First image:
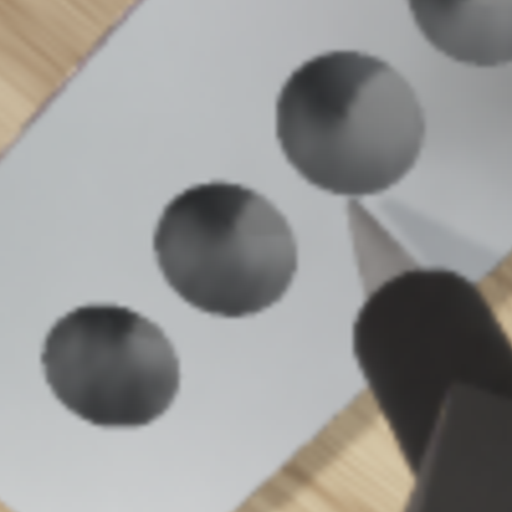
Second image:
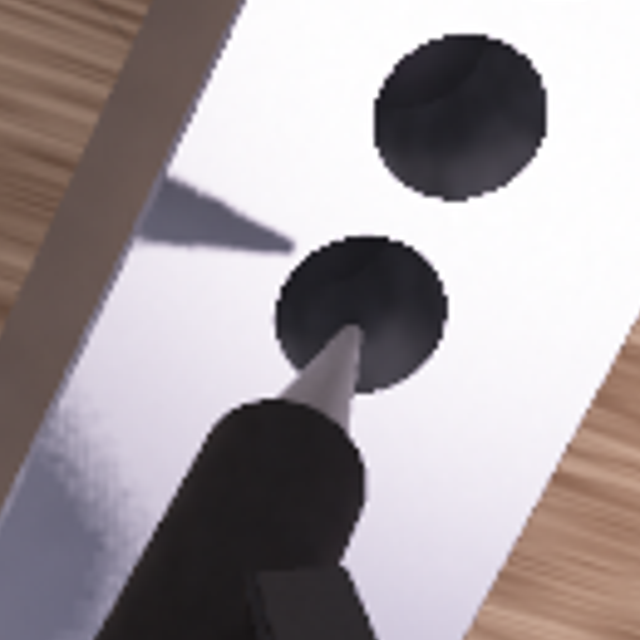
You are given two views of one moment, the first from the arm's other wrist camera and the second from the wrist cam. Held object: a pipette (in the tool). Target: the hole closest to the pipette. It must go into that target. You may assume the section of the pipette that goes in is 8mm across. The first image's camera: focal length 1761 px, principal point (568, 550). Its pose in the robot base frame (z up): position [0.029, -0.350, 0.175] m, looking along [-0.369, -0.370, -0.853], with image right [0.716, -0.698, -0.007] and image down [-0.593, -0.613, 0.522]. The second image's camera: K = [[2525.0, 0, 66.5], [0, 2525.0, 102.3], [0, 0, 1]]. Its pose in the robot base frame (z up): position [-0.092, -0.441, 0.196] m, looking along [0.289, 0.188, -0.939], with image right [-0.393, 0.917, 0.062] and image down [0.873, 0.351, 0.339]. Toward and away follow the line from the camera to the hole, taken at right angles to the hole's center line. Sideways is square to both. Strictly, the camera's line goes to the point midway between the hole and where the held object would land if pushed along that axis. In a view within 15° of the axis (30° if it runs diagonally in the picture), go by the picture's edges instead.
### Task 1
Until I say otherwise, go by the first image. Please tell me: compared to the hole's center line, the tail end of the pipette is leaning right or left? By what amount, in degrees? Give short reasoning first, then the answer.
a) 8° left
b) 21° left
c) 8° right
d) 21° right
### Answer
Tip at (352, 206)
20 mm back along its center line: (410, 310)
If it were straight, that would be at (326, 290)
The difference has a component of 86.0 px right
At about 11.85 px/mm, that's 86.0 / 11.85 = 7.3 mm
Its tail end leans asin(7.3 / 20) = 21° that way, so its tip points left
Answer: d
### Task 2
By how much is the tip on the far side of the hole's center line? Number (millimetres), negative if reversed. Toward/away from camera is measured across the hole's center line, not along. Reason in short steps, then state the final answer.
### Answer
The first image: tip at (352, 206), hole at (349, 125)
The second image: tip at (351, 333), hole at (361, 315)
Let g be the gap along the axis, d the offset away from the first image's camera, and s the offset to the right in the first image
s ≈ 2.7 mm
In the first image it looks 6.9 mm out along the axis: 0.33 g + 0.94 d - 0.02 s = 6.9
In the second image it looks 1.1 mm out along the axis: 0.45 g - 0.83 d - 0.32 s = 1.1
Solving: g = 10.9 mm, d = 3.6 mm
Answer: 3.6
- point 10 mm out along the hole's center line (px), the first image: (337, 159)
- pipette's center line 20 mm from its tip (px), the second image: (294, 451)
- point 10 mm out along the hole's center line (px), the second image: (382, 367)
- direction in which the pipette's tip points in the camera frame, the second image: [0.30, -0.34, 0.89]
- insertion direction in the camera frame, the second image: [-0.06, -0.34, 0.94]
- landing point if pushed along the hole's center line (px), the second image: (329, 277)
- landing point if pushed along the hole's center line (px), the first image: (364, 167)
